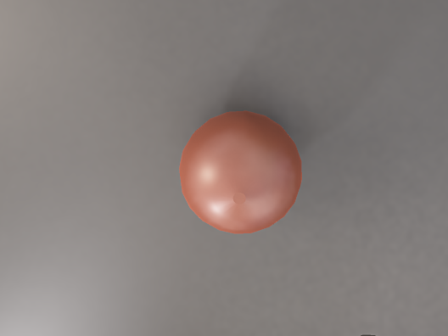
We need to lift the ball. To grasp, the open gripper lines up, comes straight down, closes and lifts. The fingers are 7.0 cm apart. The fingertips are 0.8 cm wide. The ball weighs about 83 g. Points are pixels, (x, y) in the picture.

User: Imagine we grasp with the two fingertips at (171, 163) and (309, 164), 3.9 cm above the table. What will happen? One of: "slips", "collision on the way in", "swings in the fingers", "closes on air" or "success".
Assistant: success
